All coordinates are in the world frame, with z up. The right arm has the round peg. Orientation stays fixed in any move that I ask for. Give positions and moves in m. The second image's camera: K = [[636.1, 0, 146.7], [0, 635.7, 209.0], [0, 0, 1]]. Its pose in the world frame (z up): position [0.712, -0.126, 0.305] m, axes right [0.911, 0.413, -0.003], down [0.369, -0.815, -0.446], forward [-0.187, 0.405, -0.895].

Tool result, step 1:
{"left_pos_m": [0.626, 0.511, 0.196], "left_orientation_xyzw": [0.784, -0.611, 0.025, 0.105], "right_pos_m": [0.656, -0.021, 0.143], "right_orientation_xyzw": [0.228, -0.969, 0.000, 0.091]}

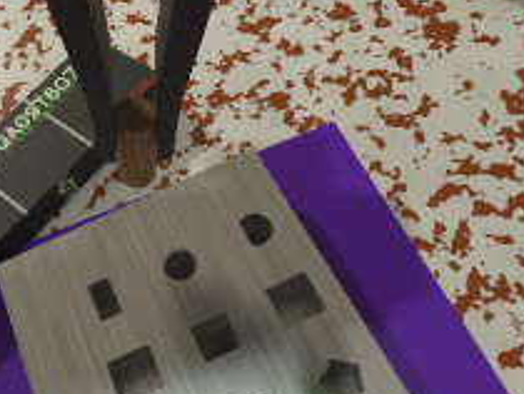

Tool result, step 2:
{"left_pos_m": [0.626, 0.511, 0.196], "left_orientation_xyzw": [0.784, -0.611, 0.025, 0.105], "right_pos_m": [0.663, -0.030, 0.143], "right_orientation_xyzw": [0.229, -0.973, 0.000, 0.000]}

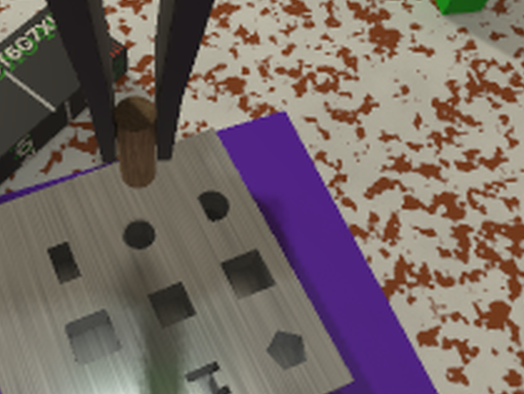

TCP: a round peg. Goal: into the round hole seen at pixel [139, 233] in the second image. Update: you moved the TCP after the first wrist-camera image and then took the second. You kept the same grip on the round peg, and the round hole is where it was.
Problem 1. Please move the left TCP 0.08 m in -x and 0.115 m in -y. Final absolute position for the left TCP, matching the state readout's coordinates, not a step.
[0.546, 0.396, 0.196]
